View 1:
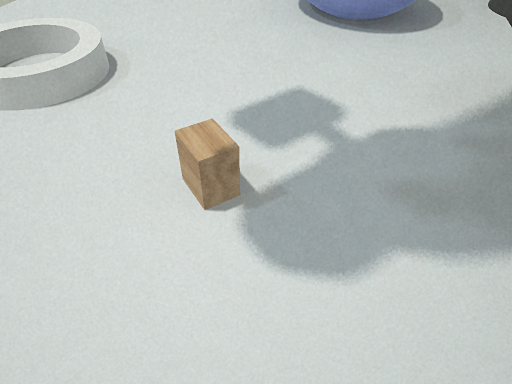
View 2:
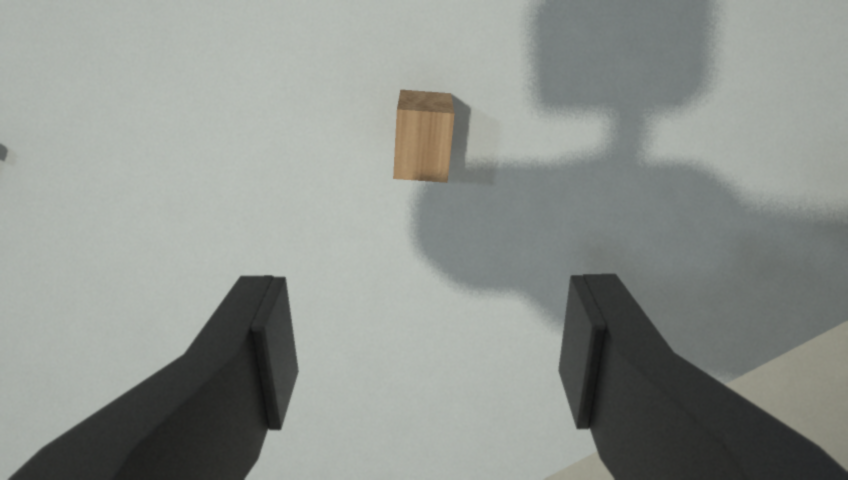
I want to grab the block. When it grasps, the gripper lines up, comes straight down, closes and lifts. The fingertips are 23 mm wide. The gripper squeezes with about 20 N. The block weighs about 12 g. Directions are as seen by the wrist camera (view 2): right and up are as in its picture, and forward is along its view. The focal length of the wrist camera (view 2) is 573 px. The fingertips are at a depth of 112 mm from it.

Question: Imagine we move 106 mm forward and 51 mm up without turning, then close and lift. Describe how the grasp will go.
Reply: The fingers miss it, and close on air.

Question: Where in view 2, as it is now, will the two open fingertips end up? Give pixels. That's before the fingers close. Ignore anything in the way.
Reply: [356, 151] and [496, 150]

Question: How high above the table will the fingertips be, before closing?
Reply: 36 mm
